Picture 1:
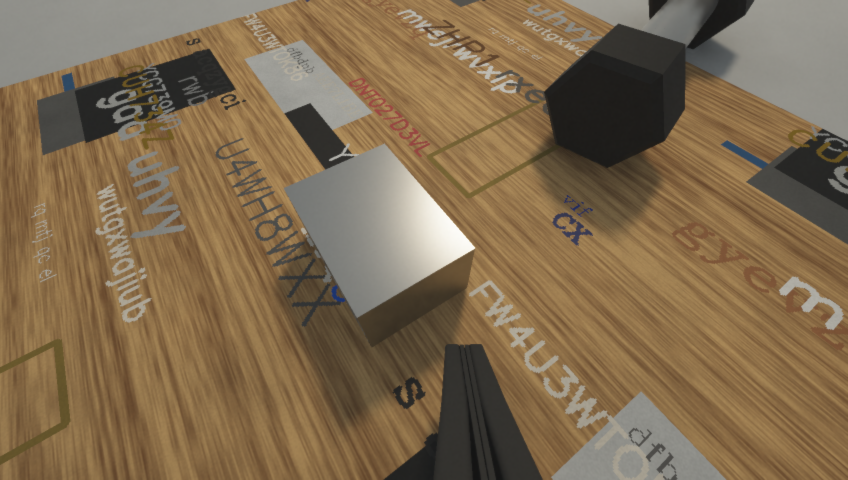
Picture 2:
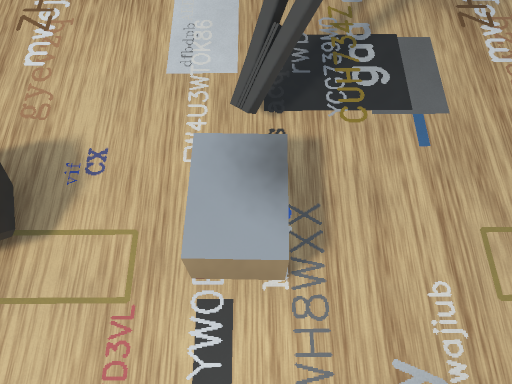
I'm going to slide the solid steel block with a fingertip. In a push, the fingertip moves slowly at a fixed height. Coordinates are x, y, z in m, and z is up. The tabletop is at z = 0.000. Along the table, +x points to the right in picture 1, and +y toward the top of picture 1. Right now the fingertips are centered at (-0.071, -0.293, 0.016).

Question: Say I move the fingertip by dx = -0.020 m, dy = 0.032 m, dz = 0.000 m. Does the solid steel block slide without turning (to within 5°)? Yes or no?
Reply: Yes

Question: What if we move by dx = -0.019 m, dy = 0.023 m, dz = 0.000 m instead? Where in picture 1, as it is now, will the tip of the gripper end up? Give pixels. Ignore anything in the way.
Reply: (402, 287)
